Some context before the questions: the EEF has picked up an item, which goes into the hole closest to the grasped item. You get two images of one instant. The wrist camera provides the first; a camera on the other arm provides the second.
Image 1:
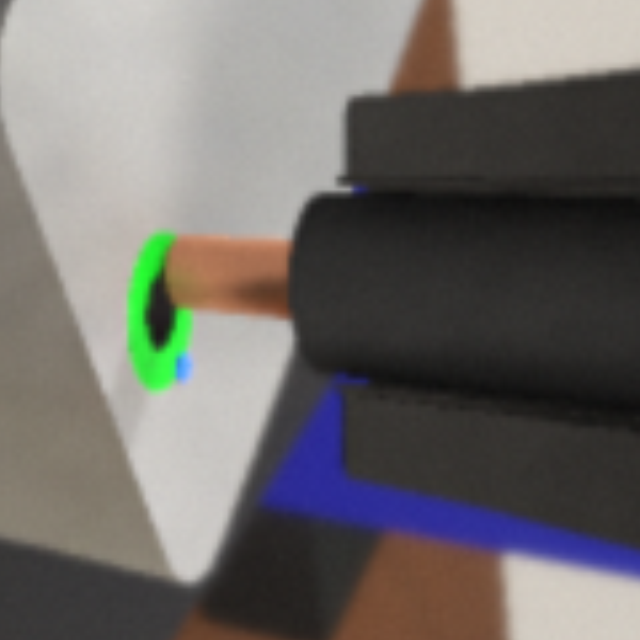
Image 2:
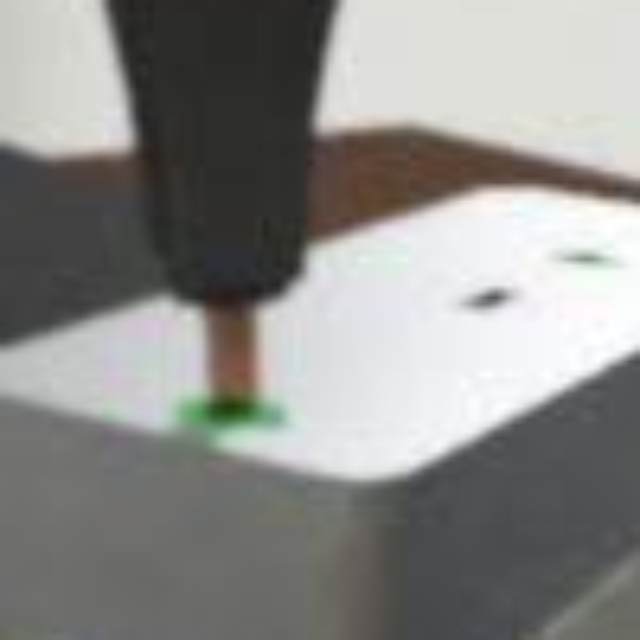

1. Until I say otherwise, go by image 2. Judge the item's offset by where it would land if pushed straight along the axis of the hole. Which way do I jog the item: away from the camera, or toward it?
toward
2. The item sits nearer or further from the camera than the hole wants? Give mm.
Further, 3.1 mm.
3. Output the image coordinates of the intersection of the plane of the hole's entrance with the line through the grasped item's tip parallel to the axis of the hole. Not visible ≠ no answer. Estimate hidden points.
[234, 403]
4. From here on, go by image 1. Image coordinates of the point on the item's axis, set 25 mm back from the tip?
[561, 298]
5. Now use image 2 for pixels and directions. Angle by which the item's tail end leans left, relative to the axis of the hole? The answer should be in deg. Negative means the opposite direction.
5
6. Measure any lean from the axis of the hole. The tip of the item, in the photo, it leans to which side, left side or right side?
right
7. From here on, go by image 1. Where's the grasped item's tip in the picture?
[173, 271]
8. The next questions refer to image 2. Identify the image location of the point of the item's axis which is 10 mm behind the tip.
[229, 304]
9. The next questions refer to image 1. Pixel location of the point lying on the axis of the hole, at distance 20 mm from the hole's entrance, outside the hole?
[467, 346]
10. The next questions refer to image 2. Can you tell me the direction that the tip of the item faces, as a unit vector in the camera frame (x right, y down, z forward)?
[0.01, 0.97, 0.26]
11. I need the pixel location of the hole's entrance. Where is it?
[229, 412]
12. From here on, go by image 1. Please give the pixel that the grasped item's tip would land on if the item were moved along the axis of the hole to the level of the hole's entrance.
[169, 270]
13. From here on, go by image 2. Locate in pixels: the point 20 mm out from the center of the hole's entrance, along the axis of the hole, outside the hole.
[239, 215]
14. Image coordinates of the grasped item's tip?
[234, 400]
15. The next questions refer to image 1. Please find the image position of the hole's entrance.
[161, 310]
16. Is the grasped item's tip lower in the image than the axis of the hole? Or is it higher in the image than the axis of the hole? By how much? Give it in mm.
higher, 2.9 mm
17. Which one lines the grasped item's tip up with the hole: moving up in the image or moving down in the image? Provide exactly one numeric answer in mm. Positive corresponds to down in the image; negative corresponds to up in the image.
2.9
